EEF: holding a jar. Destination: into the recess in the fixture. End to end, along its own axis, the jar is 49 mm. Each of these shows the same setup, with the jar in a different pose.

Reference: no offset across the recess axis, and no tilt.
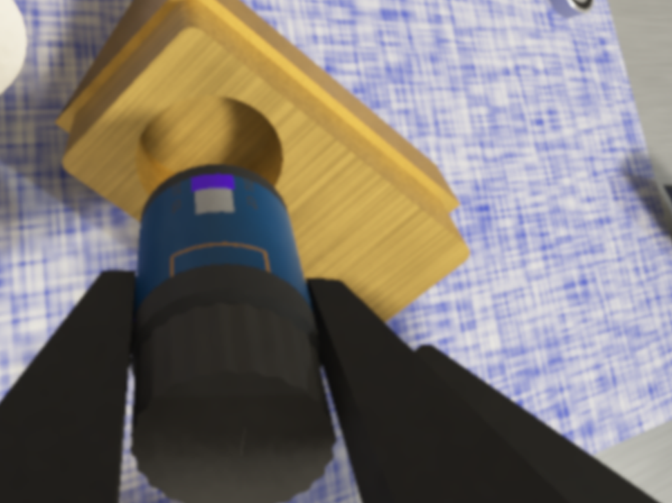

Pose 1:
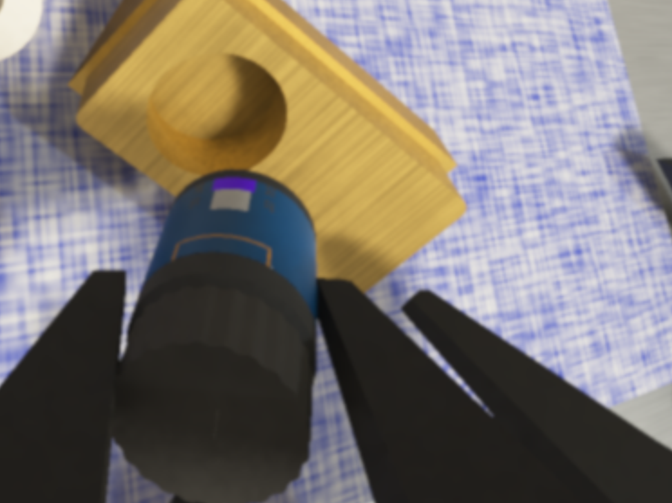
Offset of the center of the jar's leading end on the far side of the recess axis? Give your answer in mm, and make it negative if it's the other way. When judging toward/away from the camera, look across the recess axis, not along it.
7.9
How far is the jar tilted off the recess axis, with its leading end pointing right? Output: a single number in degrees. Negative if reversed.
9.7
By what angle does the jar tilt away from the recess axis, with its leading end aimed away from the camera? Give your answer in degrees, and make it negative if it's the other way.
7.0
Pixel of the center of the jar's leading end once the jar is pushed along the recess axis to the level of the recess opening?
(229, 144)
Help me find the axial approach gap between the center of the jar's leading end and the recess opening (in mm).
33.1 mm

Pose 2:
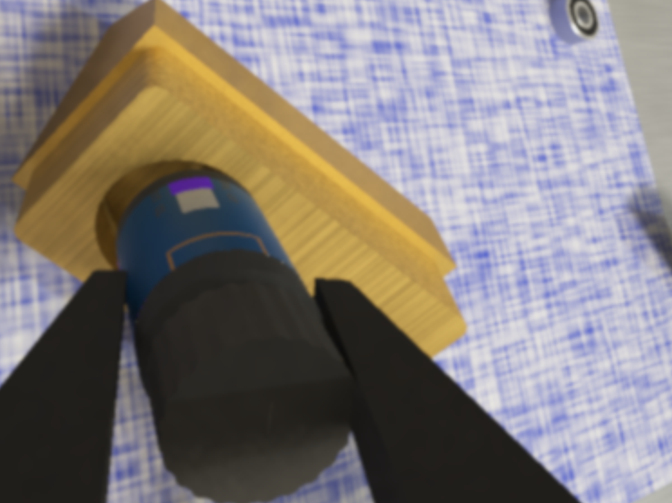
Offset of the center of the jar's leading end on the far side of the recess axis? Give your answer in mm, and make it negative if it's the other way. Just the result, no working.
-1.7
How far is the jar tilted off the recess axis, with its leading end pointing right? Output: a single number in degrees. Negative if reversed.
-10.4
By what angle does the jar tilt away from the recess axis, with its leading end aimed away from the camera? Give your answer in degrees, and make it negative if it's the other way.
6.7
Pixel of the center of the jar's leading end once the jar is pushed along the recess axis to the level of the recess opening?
(187, 222)
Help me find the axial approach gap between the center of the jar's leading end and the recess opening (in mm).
2.9 mm

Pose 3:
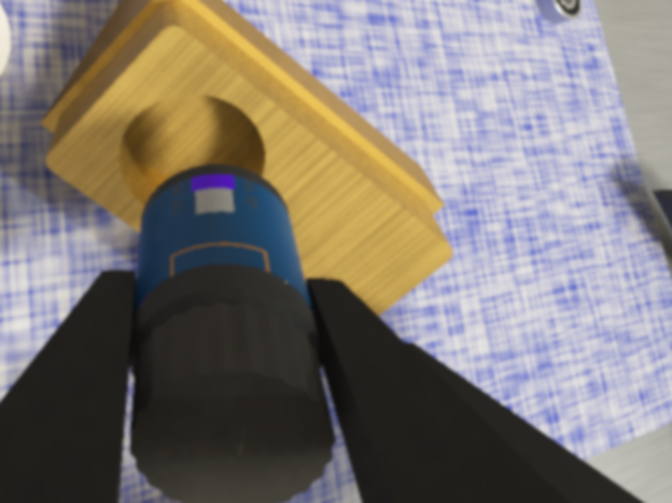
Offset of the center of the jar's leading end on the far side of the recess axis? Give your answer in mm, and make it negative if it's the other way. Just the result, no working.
0.5
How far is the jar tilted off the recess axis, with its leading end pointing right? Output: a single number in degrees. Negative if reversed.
0.4
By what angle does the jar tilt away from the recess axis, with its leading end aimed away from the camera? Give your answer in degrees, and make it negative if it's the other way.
-1.0
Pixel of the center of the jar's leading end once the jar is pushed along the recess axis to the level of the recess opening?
(209, 160)
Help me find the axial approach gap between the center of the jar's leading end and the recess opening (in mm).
23.0 mm

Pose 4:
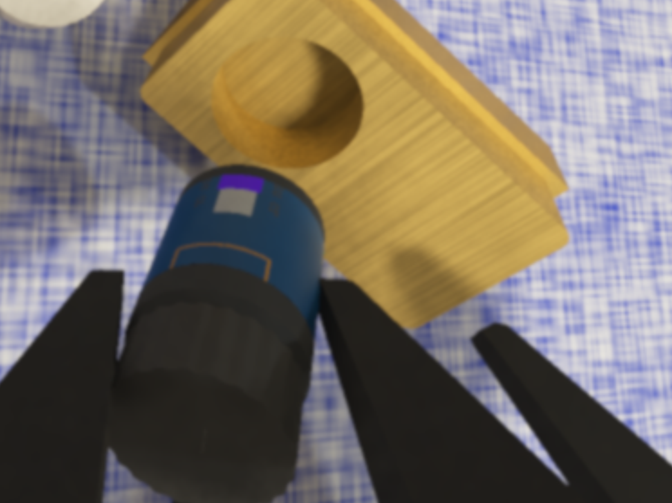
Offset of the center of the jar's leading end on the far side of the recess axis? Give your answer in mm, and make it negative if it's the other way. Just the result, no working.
12.3
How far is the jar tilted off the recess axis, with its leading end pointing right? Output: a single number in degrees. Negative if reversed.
1.9
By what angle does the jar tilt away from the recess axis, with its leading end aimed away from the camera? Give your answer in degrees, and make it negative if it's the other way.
0.1
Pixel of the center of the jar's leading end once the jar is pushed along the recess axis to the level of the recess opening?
(263, 148)
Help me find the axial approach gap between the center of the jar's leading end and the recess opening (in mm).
27.1 mm

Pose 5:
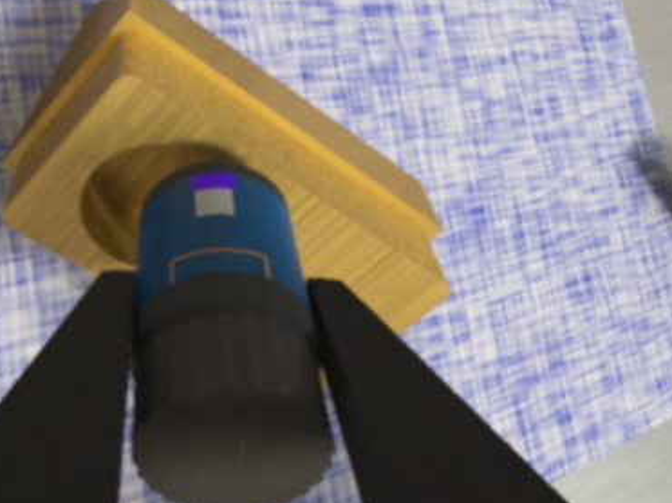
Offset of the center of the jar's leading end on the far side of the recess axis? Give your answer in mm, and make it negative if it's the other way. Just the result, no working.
-3.7
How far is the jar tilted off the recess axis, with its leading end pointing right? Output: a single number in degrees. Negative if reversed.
-0.1
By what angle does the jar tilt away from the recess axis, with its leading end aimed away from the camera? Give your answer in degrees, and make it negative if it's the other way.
0.0
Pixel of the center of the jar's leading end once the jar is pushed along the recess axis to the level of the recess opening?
(212, 195)
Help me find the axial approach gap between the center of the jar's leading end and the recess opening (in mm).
6.2 mm

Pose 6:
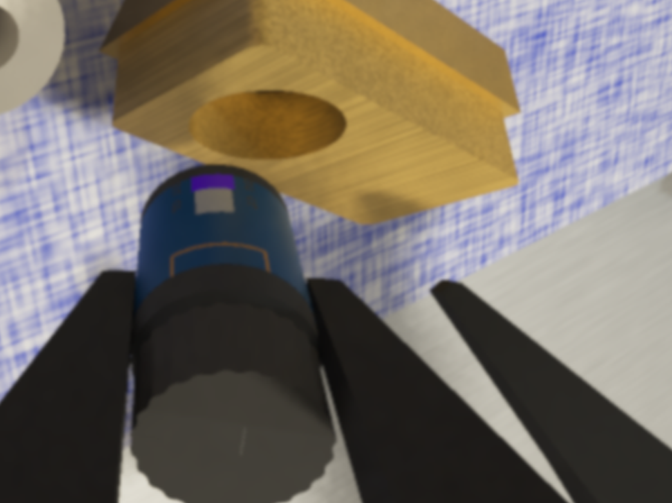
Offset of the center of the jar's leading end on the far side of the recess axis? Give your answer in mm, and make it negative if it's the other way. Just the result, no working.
-1.5
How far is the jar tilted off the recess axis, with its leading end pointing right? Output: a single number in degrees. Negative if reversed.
-4.4
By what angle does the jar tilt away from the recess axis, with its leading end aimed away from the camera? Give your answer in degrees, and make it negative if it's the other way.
33.5
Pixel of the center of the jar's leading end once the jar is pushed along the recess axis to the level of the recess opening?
(214, 125)
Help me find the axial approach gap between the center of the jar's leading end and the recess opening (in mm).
21.4 mm

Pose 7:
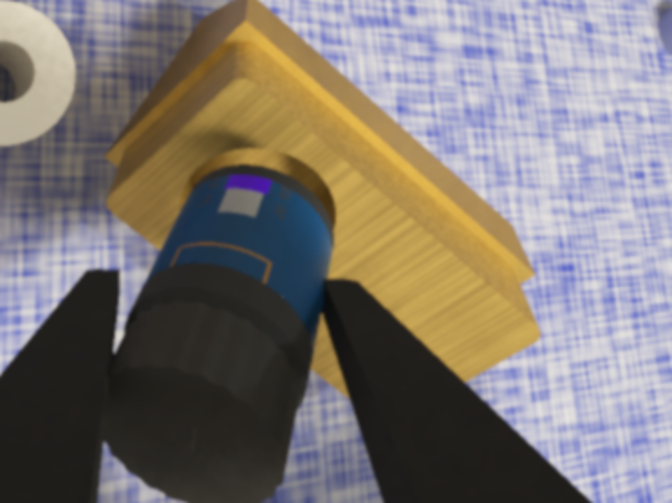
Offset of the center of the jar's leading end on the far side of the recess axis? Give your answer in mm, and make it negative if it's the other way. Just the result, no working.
-7.5
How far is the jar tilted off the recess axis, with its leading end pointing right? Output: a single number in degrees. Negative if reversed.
10.7
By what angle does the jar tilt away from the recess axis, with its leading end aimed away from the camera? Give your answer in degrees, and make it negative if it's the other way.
-1.1
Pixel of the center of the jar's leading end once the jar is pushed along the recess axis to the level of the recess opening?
(260, 185)
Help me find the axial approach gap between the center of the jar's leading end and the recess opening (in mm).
12.3 mm
